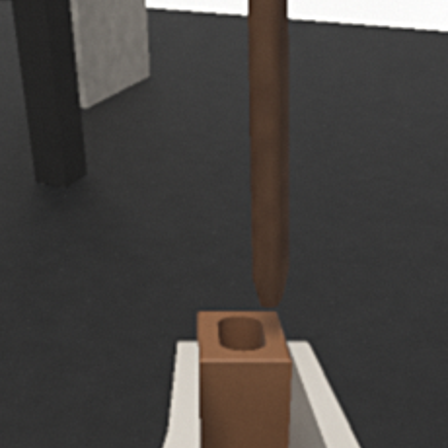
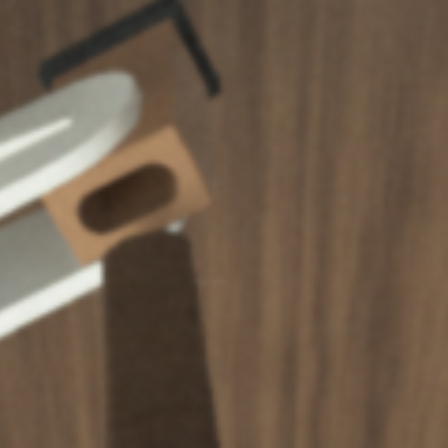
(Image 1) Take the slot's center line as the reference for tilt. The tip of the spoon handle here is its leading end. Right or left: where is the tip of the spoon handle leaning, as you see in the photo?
right
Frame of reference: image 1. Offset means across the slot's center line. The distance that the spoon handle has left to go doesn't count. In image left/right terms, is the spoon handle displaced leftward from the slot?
No
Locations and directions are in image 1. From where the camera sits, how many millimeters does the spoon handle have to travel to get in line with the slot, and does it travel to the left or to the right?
4 mm, to the left
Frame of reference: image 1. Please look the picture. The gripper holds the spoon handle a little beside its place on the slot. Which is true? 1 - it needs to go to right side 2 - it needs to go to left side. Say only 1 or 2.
2
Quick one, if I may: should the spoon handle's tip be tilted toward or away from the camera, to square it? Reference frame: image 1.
Away
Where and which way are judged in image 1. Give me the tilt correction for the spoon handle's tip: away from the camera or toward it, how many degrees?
Away from the camera, 3°
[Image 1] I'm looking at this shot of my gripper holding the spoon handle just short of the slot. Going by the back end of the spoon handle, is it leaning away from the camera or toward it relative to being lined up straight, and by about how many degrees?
Away from the camera, 3°
